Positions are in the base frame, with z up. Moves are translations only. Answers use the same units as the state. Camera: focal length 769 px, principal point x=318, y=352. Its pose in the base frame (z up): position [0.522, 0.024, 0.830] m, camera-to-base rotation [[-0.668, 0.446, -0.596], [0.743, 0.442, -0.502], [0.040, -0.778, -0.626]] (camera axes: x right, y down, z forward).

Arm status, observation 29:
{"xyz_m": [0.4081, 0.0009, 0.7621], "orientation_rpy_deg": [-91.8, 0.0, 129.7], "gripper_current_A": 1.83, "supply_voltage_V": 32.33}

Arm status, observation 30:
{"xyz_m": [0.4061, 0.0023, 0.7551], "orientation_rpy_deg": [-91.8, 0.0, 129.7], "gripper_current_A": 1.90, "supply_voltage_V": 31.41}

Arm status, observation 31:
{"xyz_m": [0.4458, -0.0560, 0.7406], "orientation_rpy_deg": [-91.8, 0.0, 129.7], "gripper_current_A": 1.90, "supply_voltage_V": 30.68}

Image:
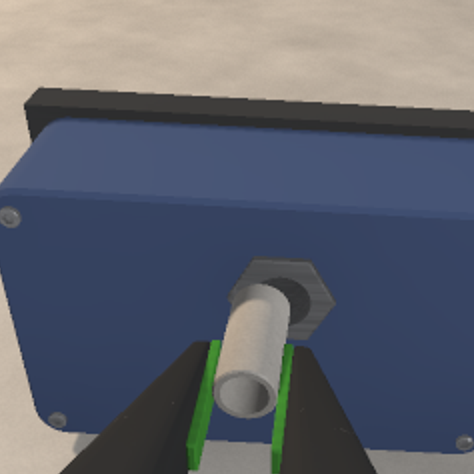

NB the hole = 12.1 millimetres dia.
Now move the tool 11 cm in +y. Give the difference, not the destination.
[0.0000, 0.1100, 0.0000]
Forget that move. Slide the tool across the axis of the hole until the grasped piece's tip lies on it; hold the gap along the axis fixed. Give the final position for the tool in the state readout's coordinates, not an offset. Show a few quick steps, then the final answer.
Now at [0.4458, -0.0560, 0.7406]
Move by [-0.0023, 0.0028, -0.0015]
x: 0.4458 - 0.0023 = 0.4435
y: -0.0560 + 0.0028 = -0.0532
z: 0.7406 - 0.0015 = 0.7391
Answer: [0.4435, -0.0532, 0.7391]
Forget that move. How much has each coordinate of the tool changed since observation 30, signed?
[0.0397, -0.0583, -0.0145]
